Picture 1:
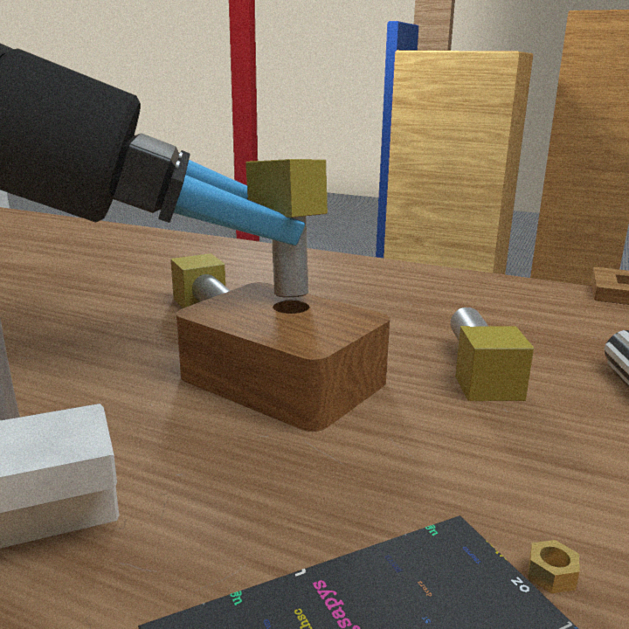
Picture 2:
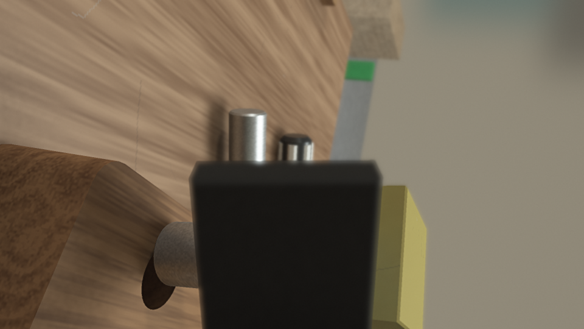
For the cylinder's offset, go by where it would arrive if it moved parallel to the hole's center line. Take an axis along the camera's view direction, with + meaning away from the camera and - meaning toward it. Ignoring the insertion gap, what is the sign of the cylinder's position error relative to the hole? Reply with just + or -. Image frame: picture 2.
-
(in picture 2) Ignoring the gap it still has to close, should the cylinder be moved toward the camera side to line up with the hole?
No
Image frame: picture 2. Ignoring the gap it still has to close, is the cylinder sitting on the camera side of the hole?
Yes
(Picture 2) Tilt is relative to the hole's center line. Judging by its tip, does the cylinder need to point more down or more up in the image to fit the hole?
up
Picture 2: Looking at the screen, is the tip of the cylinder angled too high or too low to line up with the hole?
Too low
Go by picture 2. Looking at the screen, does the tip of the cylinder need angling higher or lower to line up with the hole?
Higher
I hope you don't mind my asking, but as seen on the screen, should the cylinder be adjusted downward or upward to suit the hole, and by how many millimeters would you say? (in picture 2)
Downward, 8 mm
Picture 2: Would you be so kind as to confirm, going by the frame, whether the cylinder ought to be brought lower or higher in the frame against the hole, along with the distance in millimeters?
Lower, 8 mm
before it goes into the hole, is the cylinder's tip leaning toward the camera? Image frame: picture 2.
no
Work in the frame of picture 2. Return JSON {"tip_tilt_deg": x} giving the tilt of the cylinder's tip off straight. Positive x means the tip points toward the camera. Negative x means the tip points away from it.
{"tip_tilt_deg": -7}
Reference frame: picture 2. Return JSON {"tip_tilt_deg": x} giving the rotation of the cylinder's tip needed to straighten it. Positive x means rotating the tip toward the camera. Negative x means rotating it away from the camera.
{"tip_tilt_deg": 7}
